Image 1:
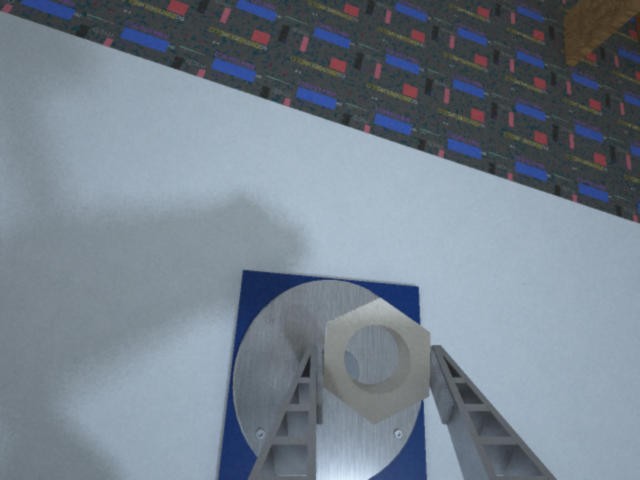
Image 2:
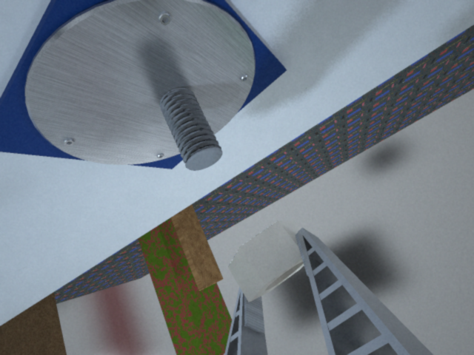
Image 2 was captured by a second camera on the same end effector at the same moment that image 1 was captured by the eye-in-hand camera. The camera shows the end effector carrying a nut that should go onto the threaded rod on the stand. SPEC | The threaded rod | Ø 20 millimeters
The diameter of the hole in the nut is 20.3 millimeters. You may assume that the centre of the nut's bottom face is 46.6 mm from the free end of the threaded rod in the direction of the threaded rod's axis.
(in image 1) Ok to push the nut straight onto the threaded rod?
No. Tilt the nut's tail end 6.0 deg up in the image and 12.6 deg away from the camera, pivoting on its leading end. Move the nut 8 mm down in the image and 4 mm away from the camera. Then guide it straight on.
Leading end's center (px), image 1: [369, 353]
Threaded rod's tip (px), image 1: [340, 371]
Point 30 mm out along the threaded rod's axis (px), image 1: [362, 375]
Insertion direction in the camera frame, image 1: [-0.23, 0.29, 0.93]
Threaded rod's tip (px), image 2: [205, 160]
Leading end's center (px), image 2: [261, 243]
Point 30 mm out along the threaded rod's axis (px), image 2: [230, 215]
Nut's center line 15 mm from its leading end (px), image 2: [281, 271]
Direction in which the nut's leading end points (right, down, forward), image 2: [-0.53, -0.70, 0.47]
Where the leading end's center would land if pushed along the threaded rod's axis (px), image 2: [220, 158]
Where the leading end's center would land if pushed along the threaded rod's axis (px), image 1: [334, 352]
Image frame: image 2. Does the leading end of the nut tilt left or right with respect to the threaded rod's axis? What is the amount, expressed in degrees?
Left, 8.6 deg
